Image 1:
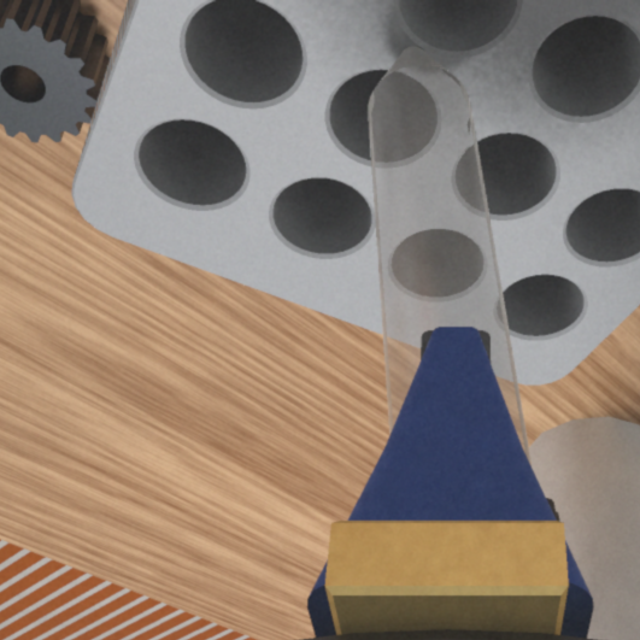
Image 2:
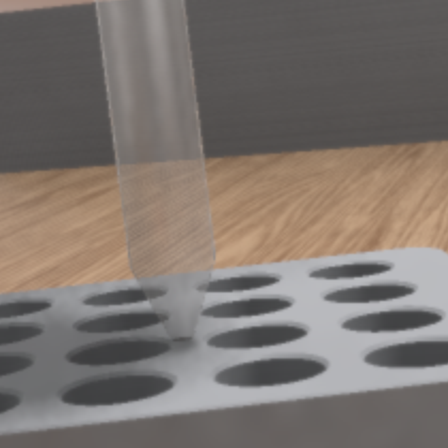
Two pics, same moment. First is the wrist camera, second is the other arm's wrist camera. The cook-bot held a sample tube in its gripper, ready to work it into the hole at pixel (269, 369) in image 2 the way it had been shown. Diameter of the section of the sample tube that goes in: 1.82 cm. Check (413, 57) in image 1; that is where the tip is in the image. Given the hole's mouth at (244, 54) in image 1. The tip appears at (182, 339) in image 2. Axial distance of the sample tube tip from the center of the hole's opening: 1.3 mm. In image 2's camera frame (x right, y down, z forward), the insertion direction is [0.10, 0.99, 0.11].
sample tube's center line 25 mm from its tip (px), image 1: (423, 142)
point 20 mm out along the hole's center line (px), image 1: (233, 120)
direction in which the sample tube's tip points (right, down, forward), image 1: [-0.10, -0.81, 0.58]
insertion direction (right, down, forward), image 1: [-0.05, -0.80, 0.60]
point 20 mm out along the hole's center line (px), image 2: (258, 266)
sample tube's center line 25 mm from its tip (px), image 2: (167, 221)
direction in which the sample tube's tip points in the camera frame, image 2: [0.12, 0.99, 0.06]
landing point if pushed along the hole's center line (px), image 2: (183, 344)
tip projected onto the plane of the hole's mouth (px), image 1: (413, 53)

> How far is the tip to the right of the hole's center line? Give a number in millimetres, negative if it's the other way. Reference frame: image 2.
-17

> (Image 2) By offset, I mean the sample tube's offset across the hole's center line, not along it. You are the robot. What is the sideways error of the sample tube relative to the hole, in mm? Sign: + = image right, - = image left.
-17 mm

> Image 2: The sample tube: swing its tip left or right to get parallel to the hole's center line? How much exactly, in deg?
1° left

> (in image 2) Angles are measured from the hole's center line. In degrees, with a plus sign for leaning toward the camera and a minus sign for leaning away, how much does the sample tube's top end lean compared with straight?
-3°

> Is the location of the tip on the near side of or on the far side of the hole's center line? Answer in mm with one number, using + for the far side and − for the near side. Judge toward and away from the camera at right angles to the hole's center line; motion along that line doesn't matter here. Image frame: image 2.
27

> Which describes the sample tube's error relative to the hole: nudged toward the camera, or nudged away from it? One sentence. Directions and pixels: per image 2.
It's nudged away from the camera.
